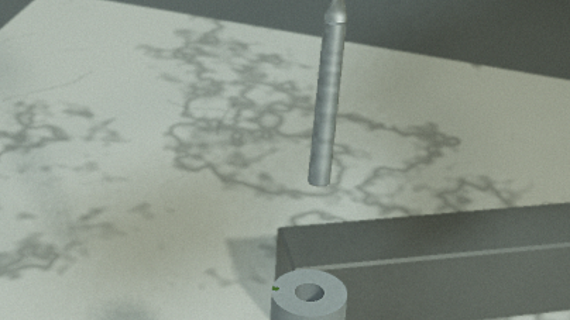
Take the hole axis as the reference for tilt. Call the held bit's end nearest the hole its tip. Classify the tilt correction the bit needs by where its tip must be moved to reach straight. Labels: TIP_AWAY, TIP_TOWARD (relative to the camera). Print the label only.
TIP_AWAY
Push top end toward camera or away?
toward
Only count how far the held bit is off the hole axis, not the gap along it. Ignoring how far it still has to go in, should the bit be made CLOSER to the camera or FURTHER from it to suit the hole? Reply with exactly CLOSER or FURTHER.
CLOSER
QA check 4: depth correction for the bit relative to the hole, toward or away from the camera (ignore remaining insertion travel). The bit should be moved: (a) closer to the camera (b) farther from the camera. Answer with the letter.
a
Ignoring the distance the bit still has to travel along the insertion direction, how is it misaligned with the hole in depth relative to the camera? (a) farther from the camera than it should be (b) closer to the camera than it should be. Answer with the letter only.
a
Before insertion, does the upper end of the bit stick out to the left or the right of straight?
right
